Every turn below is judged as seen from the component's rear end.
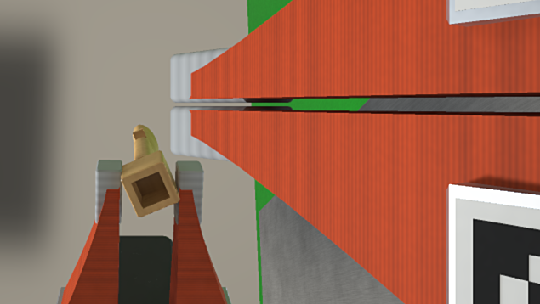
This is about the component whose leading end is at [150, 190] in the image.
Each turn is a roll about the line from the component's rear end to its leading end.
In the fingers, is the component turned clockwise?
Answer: Yes
